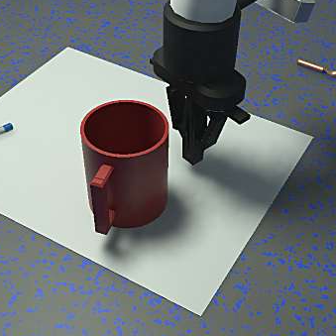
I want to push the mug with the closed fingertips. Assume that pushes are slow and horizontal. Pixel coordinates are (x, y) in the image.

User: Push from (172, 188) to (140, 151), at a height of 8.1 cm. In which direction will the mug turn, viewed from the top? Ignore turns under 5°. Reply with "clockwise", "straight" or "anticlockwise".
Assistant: anticlockwise
